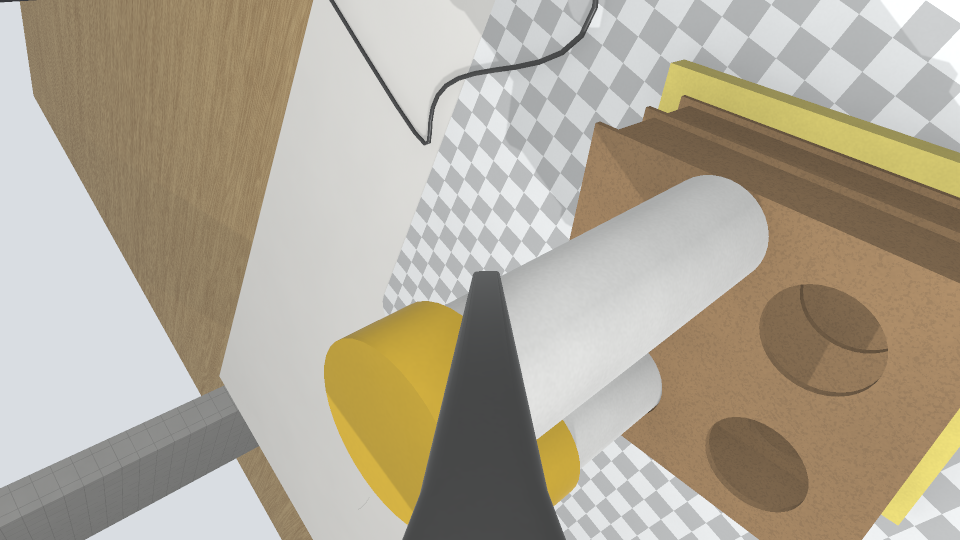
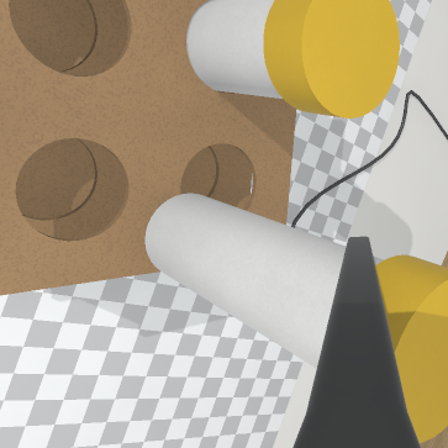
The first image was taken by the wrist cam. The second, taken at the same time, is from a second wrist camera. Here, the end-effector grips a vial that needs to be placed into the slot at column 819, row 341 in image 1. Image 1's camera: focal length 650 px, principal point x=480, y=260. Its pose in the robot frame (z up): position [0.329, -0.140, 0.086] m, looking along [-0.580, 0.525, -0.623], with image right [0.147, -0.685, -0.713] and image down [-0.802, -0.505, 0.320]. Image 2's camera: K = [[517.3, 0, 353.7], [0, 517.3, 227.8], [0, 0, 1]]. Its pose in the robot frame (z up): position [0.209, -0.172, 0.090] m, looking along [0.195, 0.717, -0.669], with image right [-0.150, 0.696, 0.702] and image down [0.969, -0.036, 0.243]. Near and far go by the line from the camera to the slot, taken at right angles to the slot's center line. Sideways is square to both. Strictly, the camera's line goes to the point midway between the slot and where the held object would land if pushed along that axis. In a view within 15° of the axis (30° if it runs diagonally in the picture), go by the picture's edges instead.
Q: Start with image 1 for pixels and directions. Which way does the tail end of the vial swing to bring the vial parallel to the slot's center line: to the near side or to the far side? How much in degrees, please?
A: 1 degree to the near side
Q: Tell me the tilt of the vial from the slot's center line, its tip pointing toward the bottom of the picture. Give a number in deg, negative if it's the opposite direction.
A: -1
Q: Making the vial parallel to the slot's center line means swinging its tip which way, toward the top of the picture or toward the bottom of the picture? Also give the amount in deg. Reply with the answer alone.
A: 1 degree down
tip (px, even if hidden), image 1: x=714, y=228
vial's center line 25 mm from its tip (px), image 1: x=659, y=263
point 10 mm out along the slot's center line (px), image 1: x=801, y=358
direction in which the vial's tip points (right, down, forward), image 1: [0.71, -0.34, 0.61]
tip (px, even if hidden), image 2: x=186, y=234
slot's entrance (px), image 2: x=76, y=190
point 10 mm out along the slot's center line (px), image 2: x=89, y=198
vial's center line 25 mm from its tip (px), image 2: x=227, y=254
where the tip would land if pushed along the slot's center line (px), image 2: x=183, y=233
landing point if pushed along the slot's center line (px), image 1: x=717, y=226
